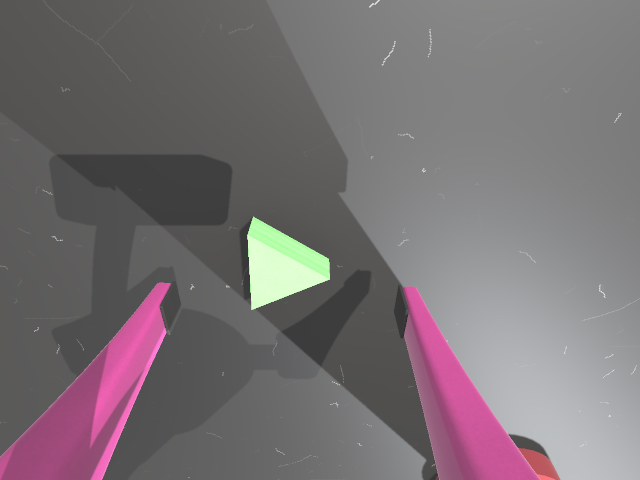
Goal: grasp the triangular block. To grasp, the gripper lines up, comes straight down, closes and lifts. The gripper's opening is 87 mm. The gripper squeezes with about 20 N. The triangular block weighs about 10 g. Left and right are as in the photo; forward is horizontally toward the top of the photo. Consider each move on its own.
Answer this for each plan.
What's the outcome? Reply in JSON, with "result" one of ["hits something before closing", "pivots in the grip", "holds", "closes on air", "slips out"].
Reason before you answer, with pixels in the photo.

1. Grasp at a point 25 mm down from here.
Open fingertips: (196, 258) and (386, 262)
Their height above the table: 5 mm
Way in: clear.
The fingers overlap it by 10 mm from their tips.
Width at the pads: 34 mm
Once gripped, the pads press on it head-on.
Weight: about 10 g
Center of mass: (278, 265), 5 mm horizontally from the middle of where it's gripped
The pads can hold that.
Answer: {"result": "holds"}

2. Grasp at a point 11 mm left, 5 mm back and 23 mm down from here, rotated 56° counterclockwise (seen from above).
Open fingertips: (224, 326) and (321, 201)
Their height above the table: 7 mm
Way in: clear.
The fingers overlap it by 9 mm from their tips.
Width at the pads: 34 mm
Once gripped, the pads press on it head-on.
Weight: about 10 g
Center of mass: (278, 265), 5 mm horizontally from the middle of where it's gripped
The pads can hold that.
Answer: {"result": "holds"}

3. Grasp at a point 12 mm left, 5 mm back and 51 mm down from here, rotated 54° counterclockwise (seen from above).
Open fingertips: (230, 290) and (323, 179)
Their height above the table: -21 mm
Way in: a finger hits the table at (312, 187).
Answer: {"result": "hits something before closing"}

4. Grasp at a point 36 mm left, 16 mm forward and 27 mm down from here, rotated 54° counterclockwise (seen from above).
Open fingertips: (166, 290) and (263, 153)
Their height above the table: 3 mm
Way in: clear.
Between the pads: nothing. They close 5 mm to the side of it.
Answer: {"result": "closes on air"}
